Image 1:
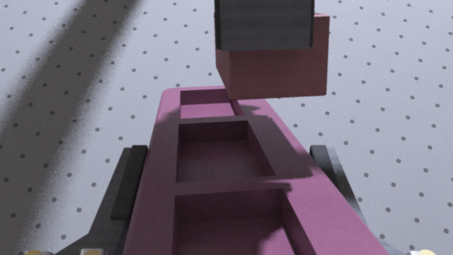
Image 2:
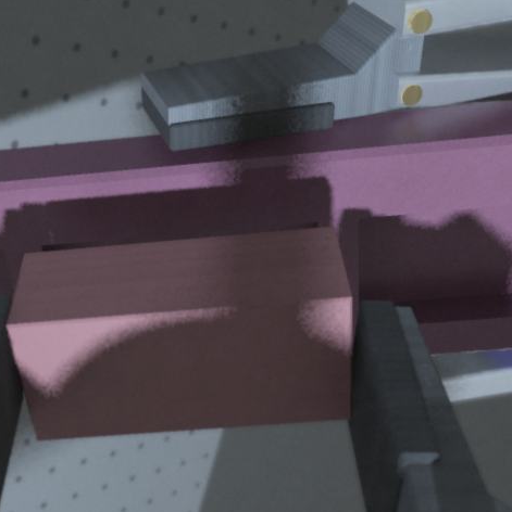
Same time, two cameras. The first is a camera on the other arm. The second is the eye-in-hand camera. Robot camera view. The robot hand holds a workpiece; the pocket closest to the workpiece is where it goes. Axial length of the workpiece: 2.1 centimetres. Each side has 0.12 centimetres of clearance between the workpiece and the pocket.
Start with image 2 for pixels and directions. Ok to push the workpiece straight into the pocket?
Not yet. Shift the workpiece 14.8 mm to the far side. Then slide it straight in.
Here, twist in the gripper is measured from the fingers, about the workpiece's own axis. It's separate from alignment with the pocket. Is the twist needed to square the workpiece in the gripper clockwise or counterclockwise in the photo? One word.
clockwise
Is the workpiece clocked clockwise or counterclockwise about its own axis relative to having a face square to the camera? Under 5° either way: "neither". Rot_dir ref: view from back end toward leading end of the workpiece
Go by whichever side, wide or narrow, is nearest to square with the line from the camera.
counterclockwise
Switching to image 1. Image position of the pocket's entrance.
x=218, y=145
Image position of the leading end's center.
x=261, y=79
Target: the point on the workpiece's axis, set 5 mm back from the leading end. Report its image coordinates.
x=261, y=64
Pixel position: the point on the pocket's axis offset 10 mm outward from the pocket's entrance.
x=217, y=117
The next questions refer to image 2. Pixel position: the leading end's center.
x=185, y=297
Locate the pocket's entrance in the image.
x=185, y=289
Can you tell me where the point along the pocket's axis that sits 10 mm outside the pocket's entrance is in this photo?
x=184, y=318
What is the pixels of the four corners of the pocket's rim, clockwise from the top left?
x=41, y=245, x=317, y=221, x=321, y=331, x=65, y=350
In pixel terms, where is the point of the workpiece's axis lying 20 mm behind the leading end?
x=184, y=370
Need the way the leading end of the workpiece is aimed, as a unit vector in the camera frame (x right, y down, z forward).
[0.02, -0.56, 0.83]
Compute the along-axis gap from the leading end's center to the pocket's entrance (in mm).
22.8 mm
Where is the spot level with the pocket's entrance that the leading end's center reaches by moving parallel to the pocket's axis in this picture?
x=186, y=231
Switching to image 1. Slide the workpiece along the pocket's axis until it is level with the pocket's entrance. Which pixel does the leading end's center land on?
x=261, y=144
